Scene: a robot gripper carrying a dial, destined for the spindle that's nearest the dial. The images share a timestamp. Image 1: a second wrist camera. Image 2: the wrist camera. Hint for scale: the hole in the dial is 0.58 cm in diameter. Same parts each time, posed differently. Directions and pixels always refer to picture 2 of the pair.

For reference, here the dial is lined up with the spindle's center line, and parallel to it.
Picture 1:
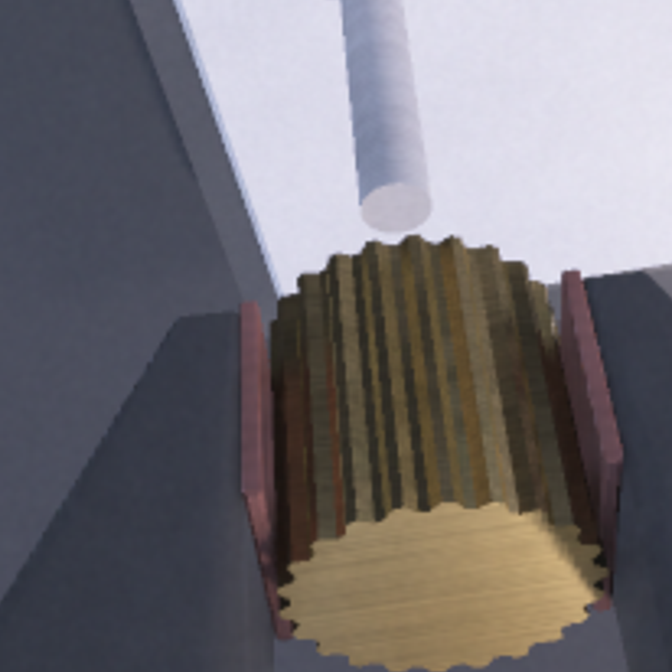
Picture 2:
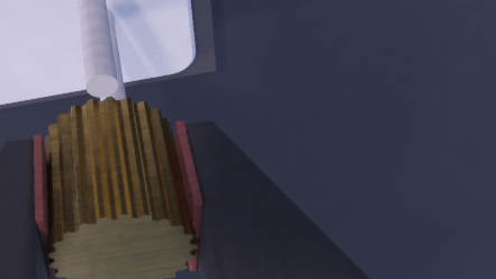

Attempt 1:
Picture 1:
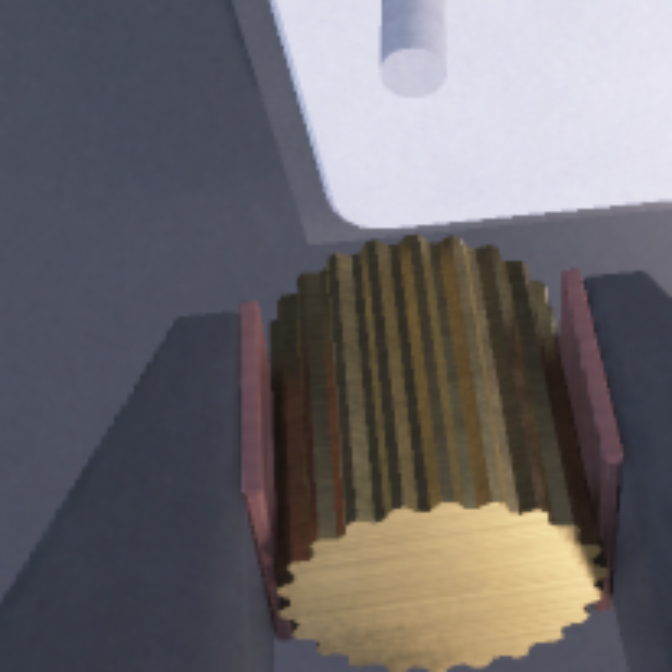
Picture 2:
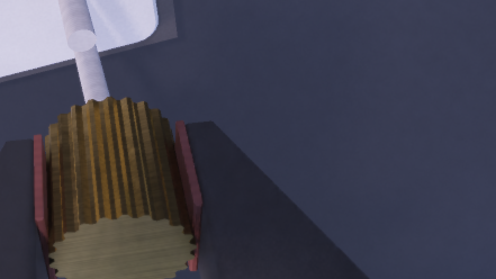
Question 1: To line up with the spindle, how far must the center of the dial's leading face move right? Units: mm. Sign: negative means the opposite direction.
0
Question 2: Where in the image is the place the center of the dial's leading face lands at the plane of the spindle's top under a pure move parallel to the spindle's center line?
(82, 34)
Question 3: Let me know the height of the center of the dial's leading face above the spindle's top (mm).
25

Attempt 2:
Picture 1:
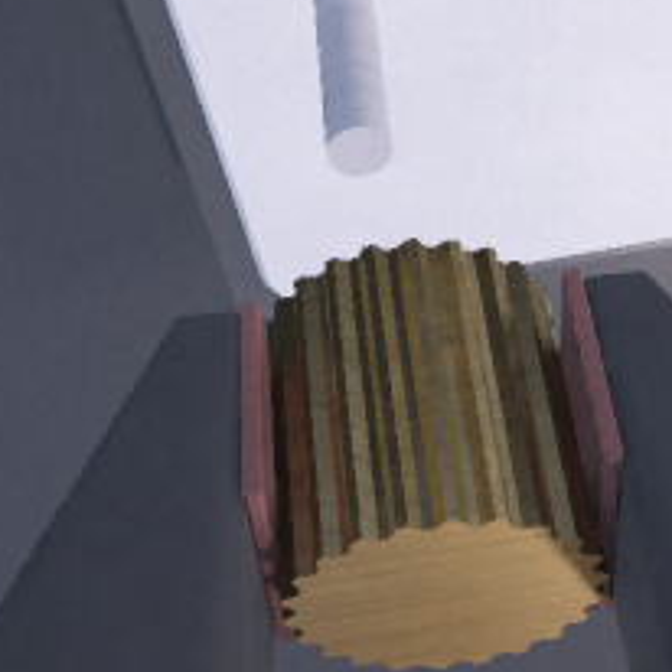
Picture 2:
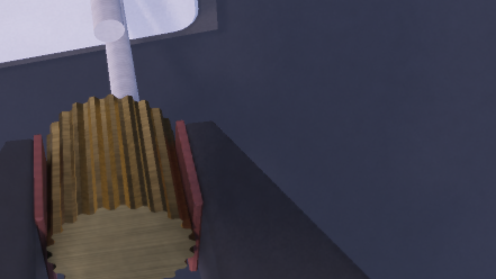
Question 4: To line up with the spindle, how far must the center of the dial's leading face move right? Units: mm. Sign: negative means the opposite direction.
2
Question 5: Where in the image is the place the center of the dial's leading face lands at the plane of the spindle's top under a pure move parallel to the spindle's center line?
(98, 44)
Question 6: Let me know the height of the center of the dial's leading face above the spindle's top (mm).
21

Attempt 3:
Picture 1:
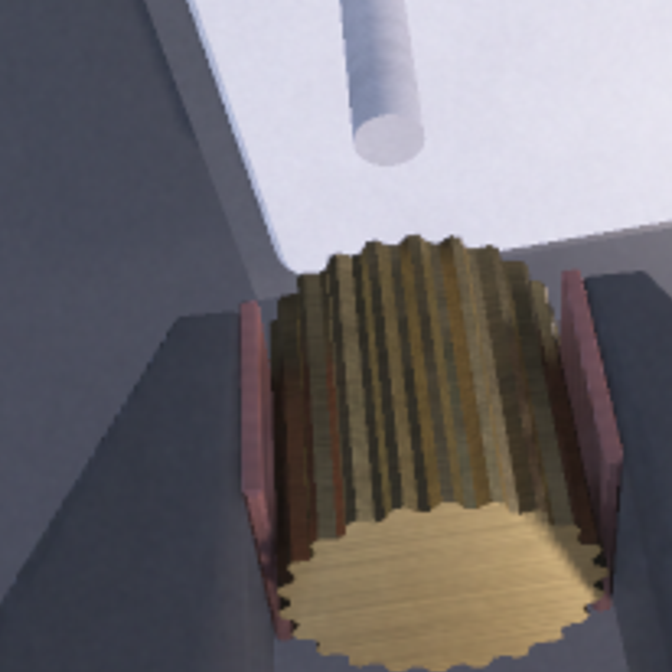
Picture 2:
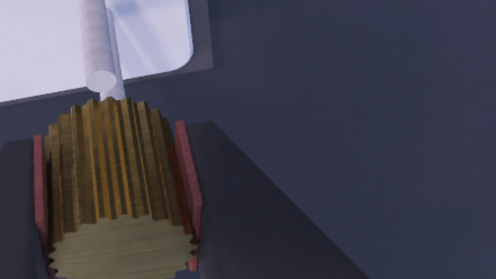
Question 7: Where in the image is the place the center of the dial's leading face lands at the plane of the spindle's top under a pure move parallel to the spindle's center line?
(99, 69)
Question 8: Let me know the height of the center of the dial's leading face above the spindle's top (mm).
16
